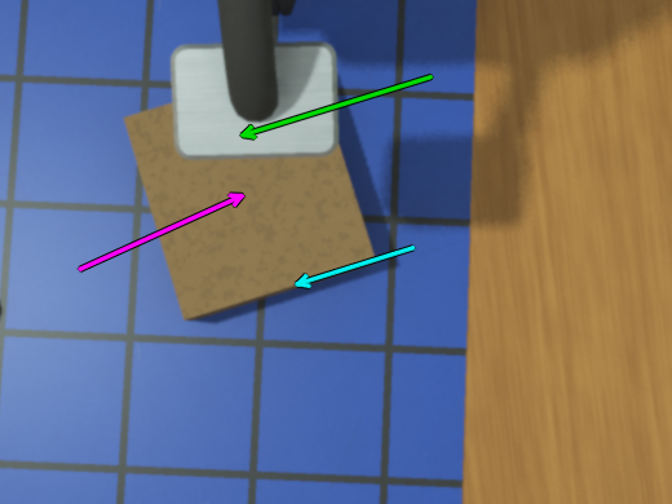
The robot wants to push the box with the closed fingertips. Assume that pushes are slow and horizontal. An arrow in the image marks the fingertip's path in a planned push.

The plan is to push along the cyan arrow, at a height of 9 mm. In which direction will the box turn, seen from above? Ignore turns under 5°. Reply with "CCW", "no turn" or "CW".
CW
